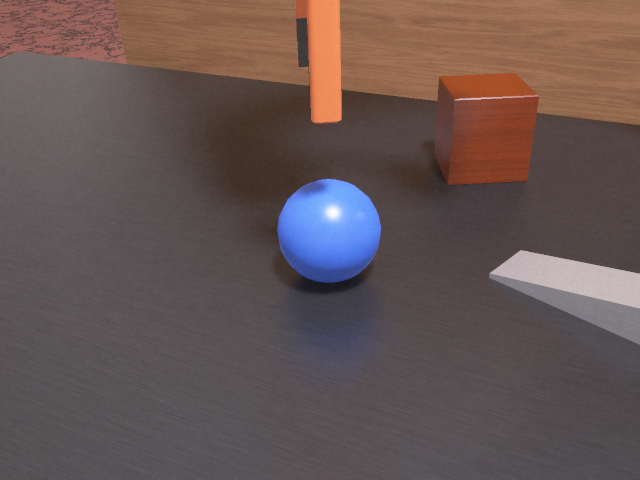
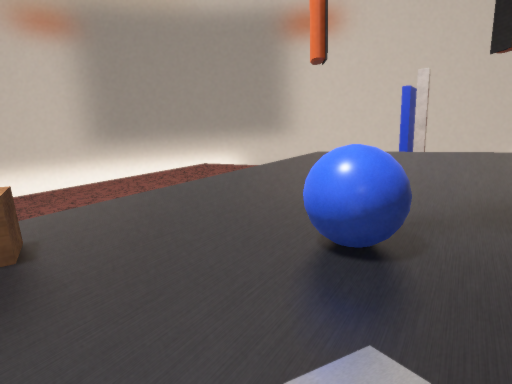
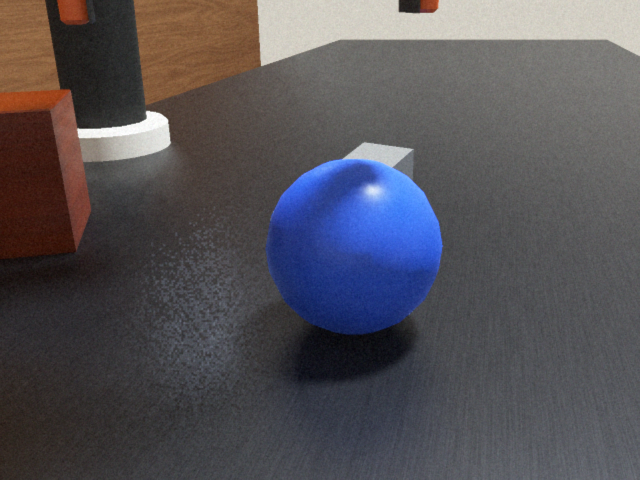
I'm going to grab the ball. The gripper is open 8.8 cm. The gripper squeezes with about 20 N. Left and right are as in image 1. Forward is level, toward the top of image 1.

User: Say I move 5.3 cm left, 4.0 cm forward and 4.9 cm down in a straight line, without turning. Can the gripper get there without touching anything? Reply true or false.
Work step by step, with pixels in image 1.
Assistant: Path of the gripper's tip: (317, 89) to (236, 148)
Height above the table: 10.2 cm to 5.3 cm
Nothing is in the way.
Answer: true
